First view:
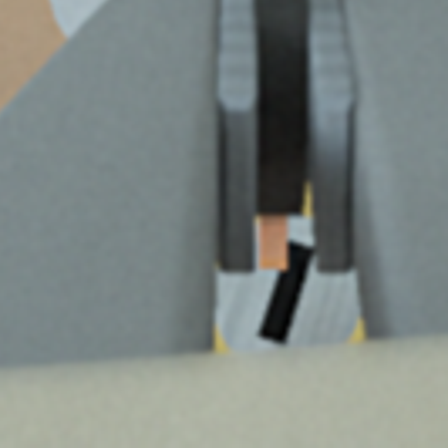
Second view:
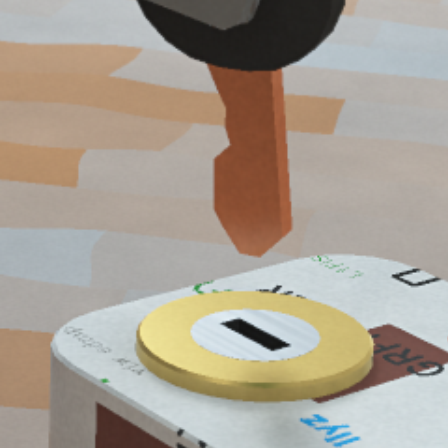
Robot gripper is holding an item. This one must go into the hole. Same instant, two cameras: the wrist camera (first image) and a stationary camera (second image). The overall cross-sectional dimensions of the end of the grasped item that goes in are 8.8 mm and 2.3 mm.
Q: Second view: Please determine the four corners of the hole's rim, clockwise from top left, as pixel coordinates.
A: (219, 323), (239, 318), (292, 345), (272, 351)

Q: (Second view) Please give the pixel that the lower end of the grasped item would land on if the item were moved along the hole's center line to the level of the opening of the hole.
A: (250, 332)

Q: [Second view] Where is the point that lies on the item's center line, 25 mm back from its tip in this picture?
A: (239, 43)

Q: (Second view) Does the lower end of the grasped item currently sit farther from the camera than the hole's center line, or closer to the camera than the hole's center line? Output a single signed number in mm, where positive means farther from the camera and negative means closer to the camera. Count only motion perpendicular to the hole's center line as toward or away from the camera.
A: +0.7

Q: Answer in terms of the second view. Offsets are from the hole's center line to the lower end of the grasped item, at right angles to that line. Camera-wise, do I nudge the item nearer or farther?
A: nearer

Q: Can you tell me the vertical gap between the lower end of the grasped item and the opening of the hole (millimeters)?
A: 10.0 mm

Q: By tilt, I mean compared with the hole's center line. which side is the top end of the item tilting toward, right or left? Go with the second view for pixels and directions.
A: left

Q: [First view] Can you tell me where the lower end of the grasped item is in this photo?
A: (271, 245)

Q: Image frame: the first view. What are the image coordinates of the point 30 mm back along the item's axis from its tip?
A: (275, 54)

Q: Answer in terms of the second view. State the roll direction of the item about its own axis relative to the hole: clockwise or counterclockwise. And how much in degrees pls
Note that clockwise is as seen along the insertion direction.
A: counterclockwise, 20.6°

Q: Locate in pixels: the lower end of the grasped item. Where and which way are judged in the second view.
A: (254, 251)

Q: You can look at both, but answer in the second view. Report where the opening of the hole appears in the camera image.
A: (255, 334)

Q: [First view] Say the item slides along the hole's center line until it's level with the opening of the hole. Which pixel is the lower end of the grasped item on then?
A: (284, 300)

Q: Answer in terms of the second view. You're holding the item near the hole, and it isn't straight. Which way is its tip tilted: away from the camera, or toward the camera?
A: away

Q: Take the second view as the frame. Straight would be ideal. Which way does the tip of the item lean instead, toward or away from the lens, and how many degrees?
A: Away from the lens, 5.7°

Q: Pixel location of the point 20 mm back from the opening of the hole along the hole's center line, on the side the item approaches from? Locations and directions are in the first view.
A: (259, 173)

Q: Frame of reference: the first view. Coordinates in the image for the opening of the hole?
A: (287, 291)

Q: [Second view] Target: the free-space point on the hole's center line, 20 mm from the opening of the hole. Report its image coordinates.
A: (265, 169)

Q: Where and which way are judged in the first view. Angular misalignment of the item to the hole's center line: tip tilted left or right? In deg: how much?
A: left, 7.3°

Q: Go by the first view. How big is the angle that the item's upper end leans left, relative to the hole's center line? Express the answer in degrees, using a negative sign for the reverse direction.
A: -7.3
